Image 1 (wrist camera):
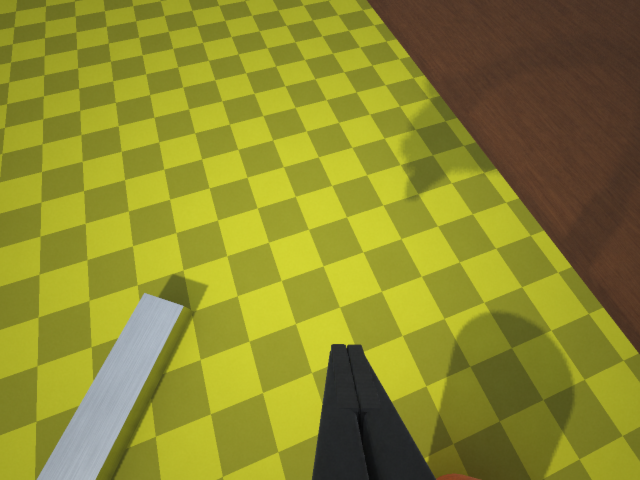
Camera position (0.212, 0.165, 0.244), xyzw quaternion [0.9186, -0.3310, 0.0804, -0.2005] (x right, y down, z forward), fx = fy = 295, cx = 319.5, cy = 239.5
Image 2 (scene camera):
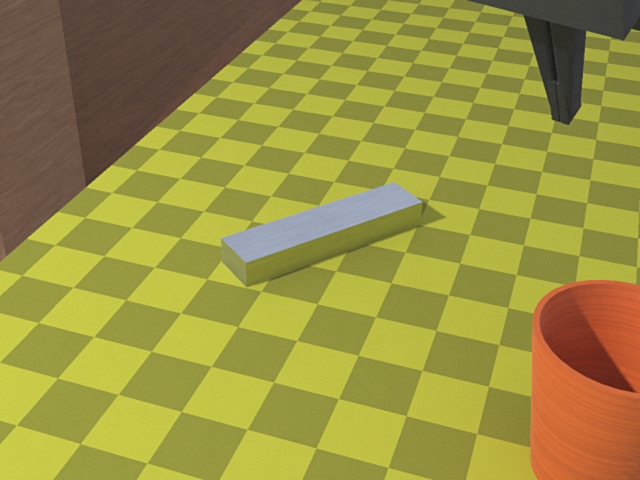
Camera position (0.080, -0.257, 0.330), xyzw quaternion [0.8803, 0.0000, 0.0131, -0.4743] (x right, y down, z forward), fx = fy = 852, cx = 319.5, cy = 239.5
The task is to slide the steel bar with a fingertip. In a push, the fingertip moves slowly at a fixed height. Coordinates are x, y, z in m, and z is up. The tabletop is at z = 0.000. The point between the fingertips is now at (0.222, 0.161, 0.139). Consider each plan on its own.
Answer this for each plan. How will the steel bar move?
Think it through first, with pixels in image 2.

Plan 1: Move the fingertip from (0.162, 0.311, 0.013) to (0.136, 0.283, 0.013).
Center of mass: (325, 231)
Path: (409, 179) to (377, 197)
The line of the push goes through the center of mass.
That leaves almost no lever to turn it.
Answer: It slides along with almost no turn.

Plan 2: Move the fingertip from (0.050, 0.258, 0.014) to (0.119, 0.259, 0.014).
Center of mass: (325, 231)
Path: (258, 212) to (355, 213)
Looking along the push, its line passes 0.018 m left of the center of mass.
Pushing on the left turns it clockwise.
Answer: It slides, and turns clockwise by about 5° (seen from above).

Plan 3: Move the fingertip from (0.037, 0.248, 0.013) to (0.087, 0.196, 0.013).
Center of mass: (325, 231)
Path: (238, 220) to (310, 263)
Looking along the push, its line passes 0.038 m right of the center of mass.
Pushing on the right turns it counterclockwise.
Answer: It slides, and turns counterclockwise by about 35° (seen from above).

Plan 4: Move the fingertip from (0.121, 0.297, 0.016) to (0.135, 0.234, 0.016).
Center of mass: (325, 231)
Path: (355, 184) to (380, 230)
Looking along the push, its line passes 0.035 m left of the center of mass.
Pushing on the left turns it clockwise.
Answer: It slides, and turns clockwise by about 35° (seen from above).

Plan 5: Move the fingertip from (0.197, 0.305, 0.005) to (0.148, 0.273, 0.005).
Center of mass: (325, 231)
Path: (454, 192) to (393, 213)
The line of the push goes through the center of mass.
That leaves almost no lever to turn it.
Answer: It slides along with almost no turn.
